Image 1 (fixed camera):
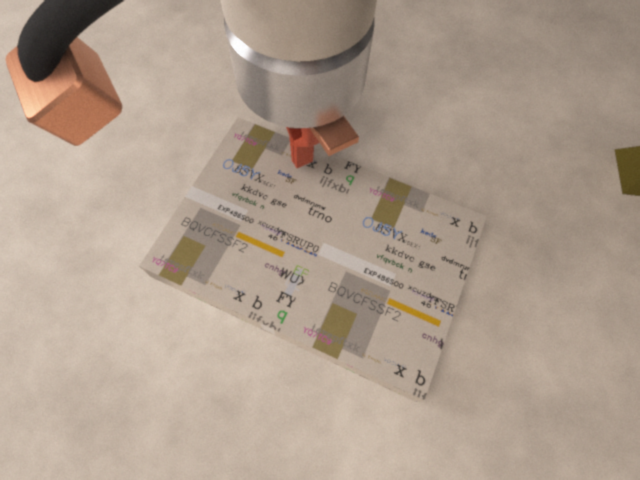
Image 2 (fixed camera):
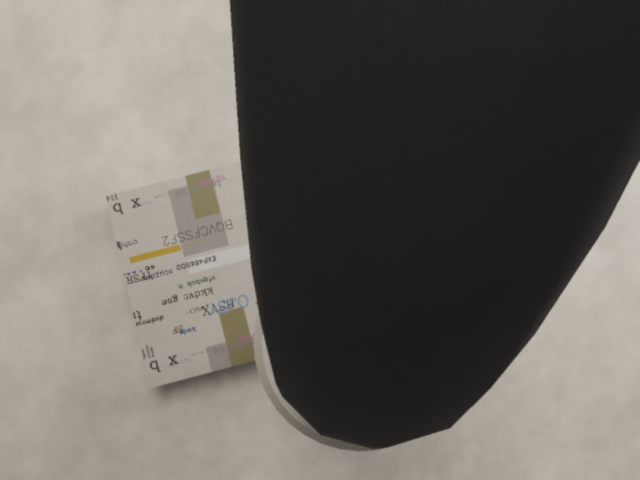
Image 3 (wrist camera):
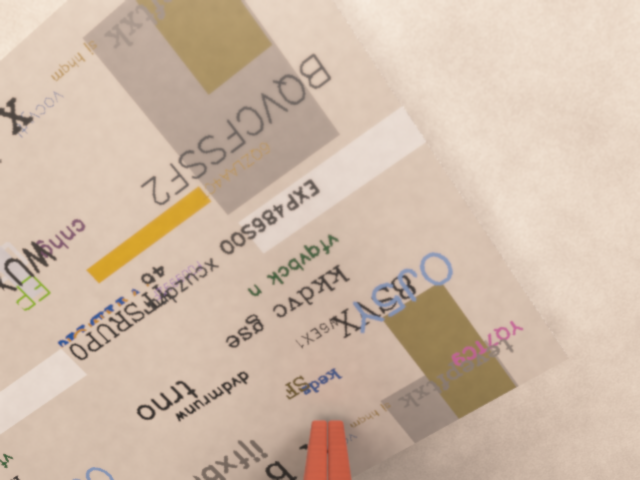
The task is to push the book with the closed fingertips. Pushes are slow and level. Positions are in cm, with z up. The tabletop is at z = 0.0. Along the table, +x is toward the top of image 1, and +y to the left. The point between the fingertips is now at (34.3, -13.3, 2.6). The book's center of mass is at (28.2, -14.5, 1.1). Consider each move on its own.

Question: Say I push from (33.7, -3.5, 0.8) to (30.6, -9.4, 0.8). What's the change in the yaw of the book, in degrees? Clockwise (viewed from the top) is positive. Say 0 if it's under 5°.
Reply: 0

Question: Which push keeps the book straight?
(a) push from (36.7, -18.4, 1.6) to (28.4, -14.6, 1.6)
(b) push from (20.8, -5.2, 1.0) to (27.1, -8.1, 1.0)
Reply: (a)

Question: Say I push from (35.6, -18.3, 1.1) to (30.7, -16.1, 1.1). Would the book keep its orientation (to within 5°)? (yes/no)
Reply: yes

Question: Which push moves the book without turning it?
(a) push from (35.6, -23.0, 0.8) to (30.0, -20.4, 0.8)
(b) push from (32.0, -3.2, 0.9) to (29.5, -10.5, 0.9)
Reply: (b)

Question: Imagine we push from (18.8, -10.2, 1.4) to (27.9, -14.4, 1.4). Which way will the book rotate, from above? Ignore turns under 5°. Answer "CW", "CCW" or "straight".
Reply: straight

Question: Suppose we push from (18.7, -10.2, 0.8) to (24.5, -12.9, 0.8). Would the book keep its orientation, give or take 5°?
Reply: Yes.
